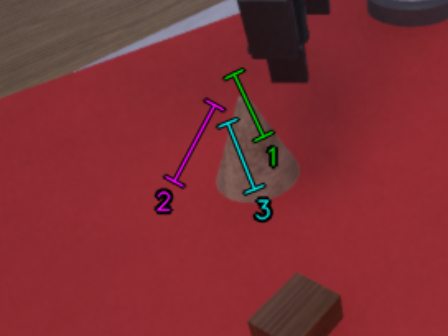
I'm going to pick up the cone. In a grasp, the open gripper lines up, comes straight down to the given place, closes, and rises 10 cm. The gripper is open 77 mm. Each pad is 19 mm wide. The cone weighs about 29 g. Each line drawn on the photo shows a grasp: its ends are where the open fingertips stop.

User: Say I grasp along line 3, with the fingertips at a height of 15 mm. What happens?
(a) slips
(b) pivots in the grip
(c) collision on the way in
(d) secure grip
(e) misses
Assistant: d
